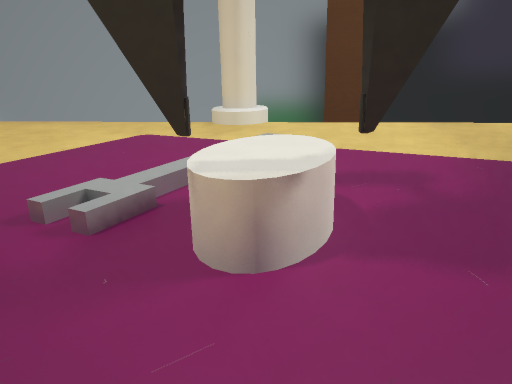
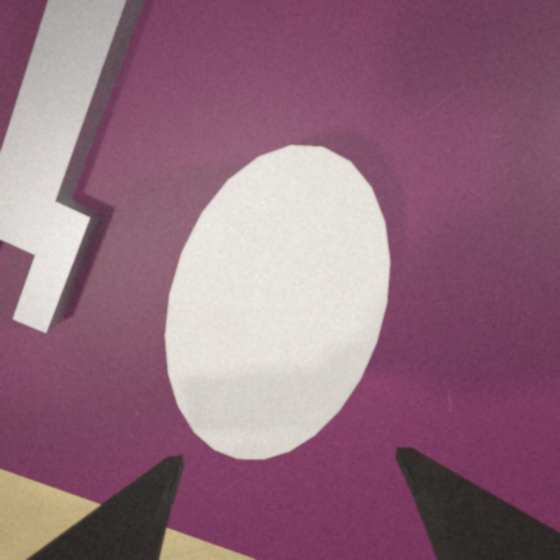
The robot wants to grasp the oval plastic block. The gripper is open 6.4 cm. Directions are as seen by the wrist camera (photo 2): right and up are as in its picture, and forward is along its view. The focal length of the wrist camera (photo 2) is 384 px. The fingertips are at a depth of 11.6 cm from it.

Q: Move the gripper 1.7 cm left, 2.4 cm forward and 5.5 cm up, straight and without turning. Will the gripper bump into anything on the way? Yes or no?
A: Yes

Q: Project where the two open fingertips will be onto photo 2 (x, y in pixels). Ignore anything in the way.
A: (154, 277) and (330, 272)
